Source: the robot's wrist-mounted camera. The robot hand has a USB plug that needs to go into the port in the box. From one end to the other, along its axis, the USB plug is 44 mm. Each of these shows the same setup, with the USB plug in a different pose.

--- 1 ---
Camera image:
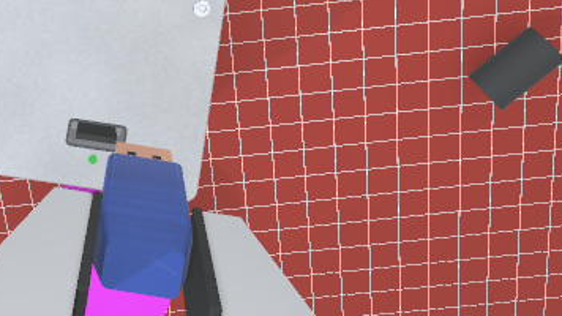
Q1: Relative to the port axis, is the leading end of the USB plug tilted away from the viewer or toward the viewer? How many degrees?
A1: toward, 4°
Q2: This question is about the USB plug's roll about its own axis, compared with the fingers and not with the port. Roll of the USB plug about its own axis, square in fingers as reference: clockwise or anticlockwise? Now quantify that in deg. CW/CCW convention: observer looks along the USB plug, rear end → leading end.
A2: 0°
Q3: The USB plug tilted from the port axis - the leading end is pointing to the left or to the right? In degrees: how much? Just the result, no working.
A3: right, 4°
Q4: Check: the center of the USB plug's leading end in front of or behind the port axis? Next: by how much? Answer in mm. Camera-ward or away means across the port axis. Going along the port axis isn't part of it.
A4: behind, 2.5 mm
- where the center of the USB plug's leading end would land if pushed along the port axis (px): (140, 142)

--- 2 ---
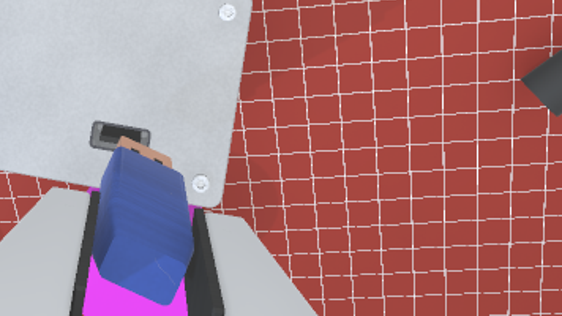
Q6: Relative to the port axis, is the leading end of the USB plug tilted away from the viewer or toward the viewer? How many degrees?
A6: toward, 2°
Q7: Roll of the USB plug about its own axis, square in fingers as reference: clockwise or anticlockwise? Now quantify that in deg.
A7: clockwise, 15°
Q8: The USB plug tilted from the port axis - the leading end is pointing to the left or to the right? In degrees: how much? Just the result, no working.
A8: left, 2°
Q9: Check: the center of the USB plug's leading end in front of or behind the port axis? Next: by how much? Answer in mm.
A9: behind, 0.2 mm
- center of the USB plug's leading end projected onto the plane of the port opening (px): (143, 143)

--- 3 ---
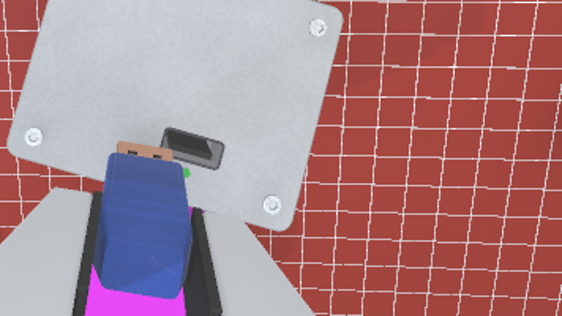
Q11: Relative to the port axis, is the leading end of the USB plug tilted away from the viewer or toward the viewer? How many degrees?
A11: toward, 4°
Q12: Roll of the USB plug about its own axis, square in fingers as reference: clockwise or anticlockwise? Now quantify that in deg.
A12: 0°
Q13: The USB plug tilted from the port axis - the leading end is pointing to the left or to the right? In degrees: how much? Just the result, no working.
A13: right, 2°
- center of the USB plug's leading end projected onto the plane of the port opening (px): (143, 154)

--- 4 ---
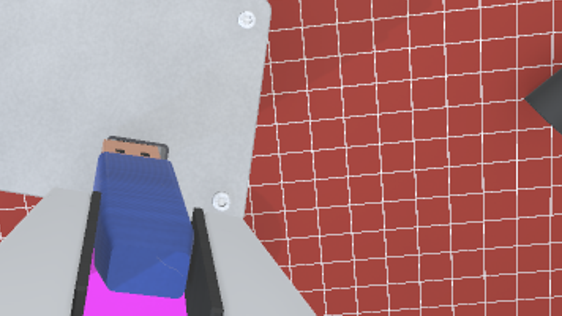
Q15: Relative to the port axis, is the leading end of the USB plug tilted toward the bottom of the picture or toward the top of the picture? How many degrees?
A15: up, 8°
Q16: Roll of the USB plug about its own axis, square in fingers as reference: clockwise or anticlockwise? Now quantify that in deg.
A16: 0°
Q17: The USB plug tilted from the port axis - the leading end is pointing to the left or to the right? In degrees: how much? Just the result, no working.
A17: left, 4°
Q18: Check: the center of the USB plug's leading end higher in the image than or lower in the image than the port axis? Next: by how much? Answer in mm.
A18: higher, 0.8 mm
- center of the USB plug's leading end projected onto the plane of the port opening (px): (129, 150)
